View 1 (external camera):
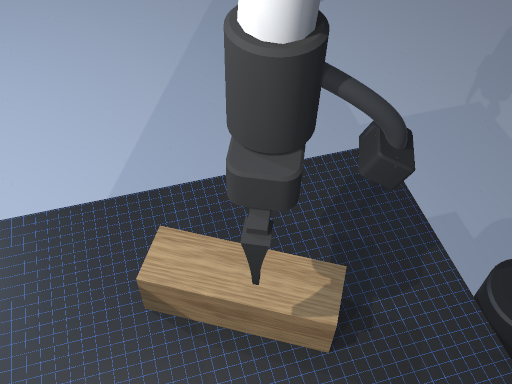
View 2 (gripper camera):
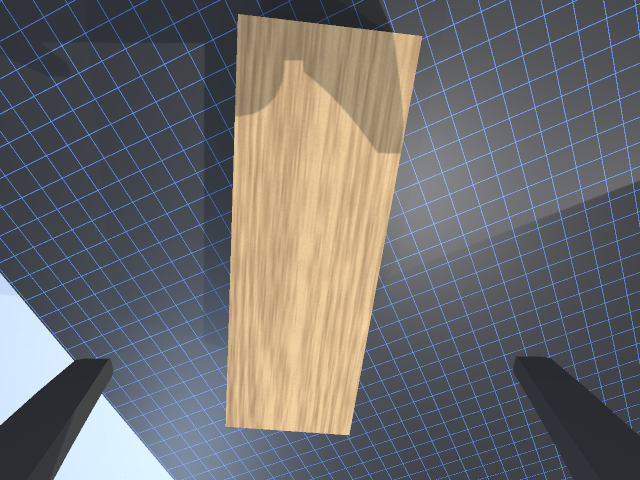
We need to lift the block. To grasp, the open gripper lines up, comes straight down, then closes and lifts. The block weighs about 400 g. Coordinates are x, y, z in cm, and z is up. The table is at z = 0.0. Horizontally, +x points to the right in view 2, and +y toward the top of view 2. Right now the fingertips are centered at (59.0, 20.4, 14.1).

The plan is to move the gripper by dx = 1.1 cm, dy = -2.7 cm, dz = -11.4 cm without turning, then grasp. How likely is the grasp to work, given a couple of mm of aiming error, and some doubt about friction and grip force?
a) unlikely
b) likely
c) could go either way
c
